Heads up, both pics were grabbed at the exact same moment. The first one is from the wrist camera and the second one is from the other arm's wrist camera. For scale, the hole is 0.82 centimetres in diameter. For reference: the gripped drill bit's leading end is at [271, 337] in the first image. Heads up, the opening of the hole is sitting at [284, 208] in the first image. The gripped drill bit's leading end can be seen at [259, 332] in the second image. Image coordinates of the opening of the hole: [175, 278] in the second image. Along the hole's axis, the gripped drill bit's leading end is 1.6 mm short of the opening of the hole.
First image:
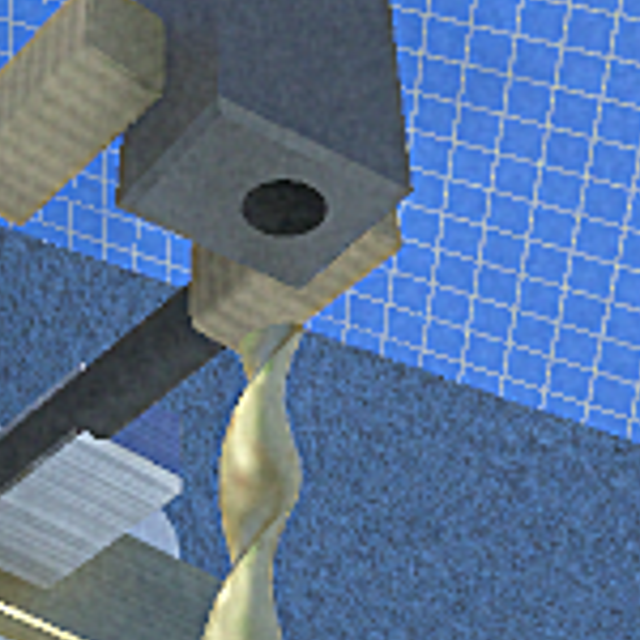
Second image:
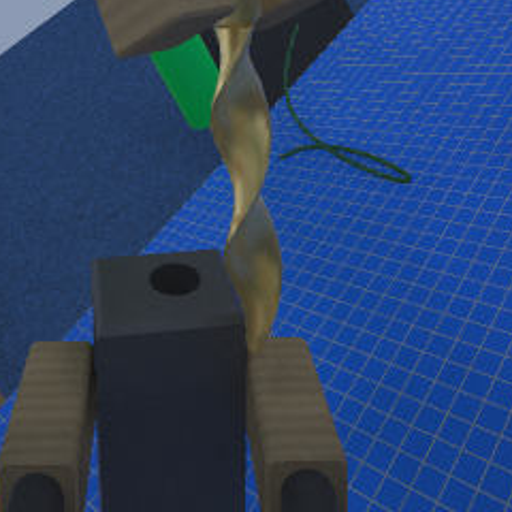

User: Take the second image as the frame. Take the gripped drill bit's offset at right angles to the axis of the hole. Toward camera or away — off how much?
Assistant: 13.1 mm toward the camera.
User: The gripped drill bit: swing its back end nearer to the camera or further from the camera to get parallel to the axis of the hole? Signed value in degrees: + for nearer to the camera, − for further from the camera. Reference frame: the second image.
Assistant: -1
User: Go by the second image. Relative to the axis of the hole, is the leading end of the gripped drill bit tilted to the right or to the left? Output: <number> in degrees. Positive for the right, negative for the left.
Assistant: +5
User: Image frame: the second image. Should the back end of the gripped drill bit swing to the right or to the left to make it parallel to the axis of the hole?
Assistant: right
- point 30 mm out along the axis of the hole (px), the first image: [291, 500]
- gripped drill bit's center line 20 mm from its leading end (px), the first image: [257, 511]
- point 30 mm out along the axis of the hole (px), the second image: [173, 98]
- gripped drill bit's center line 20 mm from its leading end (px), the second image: [247, 199]
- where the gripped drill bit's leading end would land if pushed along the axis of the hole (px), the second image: [258, 342]
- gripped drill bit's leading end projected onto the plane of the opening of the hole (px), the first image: [271, 324]
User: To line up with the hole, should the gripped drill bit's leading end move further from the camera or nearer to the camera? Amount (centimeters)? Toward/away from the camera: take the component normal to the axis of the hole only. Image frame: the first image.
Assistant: 1.79 cm nearer
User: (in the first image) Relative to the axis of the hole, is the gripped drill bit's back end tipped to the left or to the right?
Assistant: left
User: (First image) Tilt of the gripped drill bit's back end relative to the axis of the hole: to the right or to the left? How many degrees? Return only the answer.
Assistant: 4° left
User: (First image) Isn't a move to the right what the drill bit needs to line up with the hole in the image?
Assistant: Yes
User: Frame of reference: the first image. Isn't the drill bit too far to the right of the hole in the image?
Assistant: No
